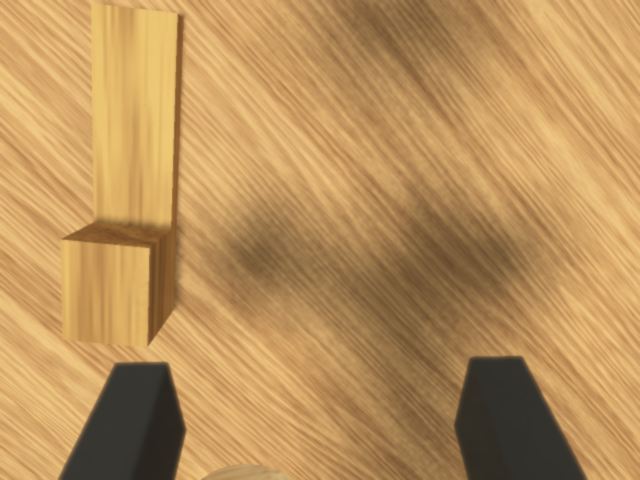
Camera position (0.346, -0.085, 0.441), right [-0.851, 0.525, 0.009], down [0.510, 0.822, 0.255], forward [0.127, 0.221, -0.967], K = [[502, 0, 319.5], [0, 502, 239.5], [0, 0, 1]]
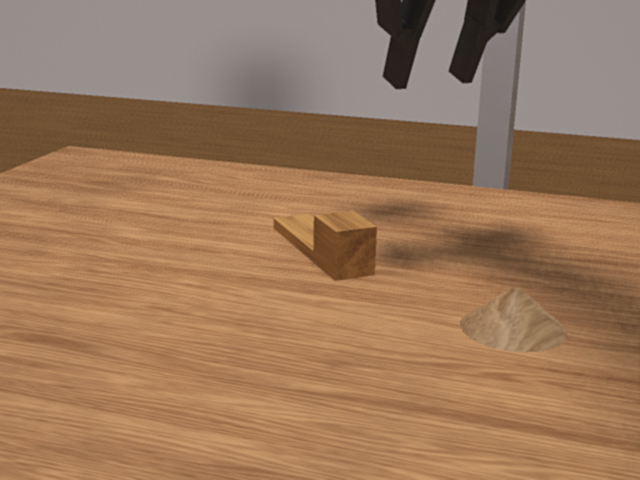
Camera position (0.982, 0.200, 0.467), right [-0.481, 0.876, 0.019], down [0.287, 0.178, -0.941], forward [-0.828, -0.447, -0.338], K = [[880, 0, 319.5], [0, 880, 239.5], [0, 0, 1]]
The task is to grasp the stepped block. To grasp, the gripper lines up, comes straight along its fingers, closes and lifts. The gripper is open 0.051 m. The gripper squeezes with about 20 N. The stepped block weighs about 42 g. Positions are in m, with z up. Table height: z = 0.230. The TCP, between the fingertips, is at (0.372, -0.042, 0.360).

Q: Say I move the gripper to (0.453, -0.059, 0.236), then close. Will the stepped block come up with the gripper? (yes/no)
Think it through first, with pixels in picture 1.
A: Open fingertips: (78, 295) and (196, 293)
Their height above the table: 0.006 m
Way in: clear.
The fingers overlap it by 0.032 m from their tips.
Width at the pads: 0.032 m
Once gripped, the pads press on it head-on.
Weight: about 42 g
Center of mass: (128, 225)
The pads can hold that.
Answer: yes

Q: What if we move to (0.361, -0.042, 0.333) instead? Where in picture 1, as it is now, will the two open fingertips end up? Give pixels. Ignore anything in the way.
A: (249, 309) and (471, 305)

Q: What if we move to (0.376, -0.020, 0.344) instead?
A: (243, 441) and (473, 437)

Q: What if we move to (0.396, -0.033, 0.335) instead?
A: (148, 416) and (361, 412)

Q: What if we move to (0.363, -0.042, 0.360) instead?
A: (218, 376) and (504, 371)
